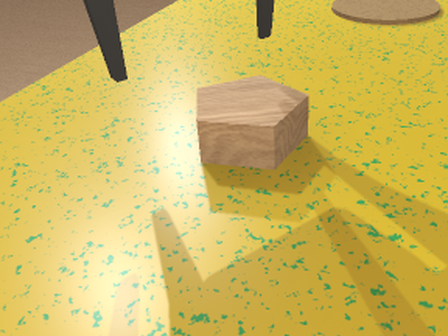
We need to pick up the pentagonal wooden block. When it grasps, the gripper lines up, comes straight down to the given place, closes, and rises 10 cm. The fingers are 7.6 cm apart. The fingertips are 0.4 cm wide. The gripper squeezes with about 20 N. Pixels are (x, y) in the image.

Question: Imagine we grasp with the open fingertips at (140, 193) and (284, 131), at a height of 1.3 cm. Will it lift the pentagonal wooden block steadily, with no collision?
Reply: No.
